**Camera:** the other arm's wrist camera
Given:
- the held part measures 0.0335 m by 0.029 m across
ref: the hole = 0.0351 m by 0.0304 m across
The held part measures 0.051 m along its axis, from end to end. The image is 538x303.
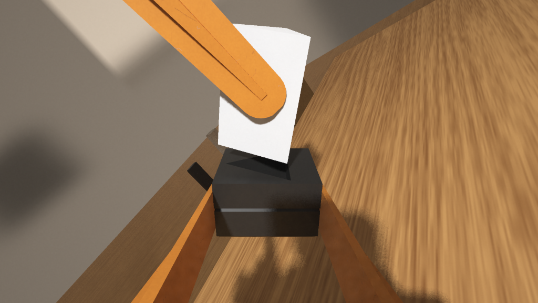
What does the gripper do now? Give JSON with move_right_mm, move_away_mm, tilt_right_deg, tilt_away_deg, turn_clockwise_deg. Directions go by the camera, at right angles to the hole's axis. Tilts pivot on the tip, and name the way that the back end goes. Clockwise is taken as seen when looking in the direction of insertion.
{"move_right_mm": 3.9, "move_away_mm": -1.9, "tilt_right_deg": -7, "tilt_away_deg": 6, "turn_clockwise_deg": 12}
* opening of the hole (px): [267, 163]
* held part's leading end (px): [258, 145]
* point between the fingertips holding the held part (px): [269, 98]
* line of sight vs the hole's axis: 65°
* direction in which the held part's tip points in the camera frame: [-0.12, 0.87, 0.47]
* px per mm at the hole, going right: 2.1
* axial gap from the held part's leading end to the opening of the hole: 8.7 mm
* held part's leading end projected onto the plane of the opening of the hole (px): [259, 161]
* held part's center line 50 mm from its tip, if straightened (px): [257, 30]
